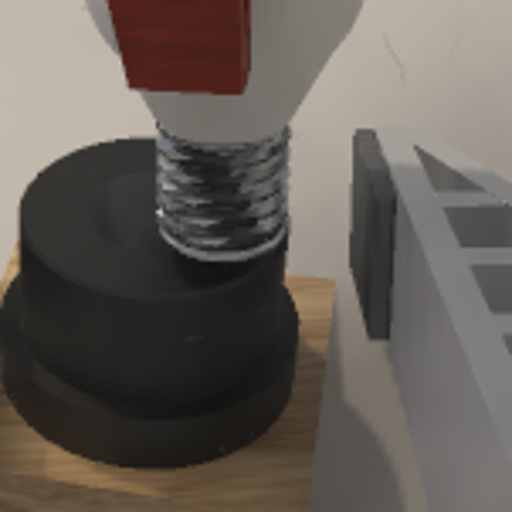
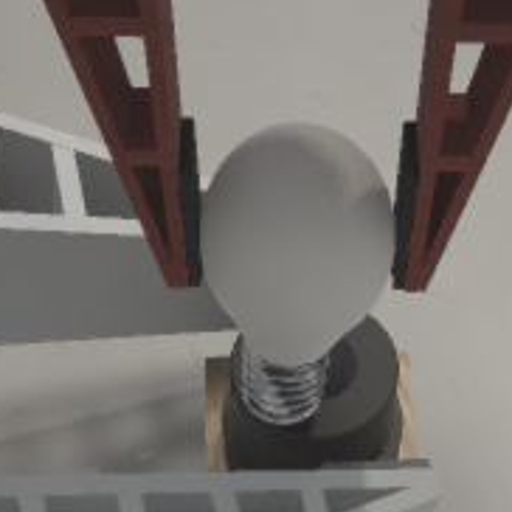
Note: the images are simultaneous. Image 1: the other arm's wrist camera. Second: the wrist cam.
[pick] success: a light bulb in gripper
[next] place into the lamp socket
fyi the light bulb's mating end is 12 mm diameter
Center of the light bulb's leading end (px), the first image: (222, 229)
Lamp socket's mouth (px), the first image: (153, 210)
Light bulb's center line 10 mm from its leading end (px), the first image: (223, 132)
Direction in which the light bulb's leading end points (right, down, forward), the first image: [0.03, 0.87, 0.49]
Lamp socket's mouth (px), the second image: (314, 364)
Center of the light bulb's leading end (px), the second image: (281, 393)
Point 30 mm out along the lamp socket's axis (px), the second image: (320, 197)
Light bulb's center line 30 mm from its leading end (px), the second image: (300, 214)
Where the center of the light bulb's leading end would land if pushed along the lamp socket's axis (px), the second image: (281, 405)
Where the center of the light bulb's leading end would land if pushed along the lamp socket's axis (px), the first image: (220, 253)
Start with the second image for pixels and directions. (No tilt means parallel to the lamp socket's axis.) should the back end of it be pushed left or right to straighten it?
left
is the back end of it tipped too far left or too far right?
right
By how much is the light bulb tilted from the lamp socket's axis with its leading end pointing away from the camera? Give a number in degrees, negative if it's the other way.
-4
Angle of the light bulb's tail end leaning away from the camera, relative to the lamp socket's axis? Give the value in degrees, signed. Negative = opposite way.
4
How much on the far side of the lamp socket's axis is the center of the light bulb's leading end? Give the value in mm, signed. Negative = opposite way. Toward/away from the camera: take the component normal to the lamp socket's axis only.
-7
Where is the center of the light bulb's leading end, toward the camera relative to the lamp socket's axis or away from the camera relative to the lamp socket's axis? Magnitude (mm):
Toward, 7 mm
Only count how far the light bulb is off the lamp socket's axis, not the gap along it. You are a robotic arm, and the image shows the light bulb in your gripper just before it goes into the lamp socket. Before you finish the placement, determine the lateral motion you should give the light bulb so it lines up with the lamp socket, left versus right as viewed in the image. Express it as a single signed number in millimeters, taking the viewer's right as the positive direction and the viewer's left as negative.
+5 mm
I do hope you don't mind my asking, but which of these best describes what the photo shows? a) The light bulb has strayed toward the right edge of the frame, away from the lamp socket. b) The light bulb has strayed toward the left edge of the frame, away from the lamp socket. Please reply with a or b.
b
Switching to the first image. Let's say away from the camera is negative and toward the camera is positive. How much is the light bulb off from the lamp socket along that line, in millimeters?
+6 mm
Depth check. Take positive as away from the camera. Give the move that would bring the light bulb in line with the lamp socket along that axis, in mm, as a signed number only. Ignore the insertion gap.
+6
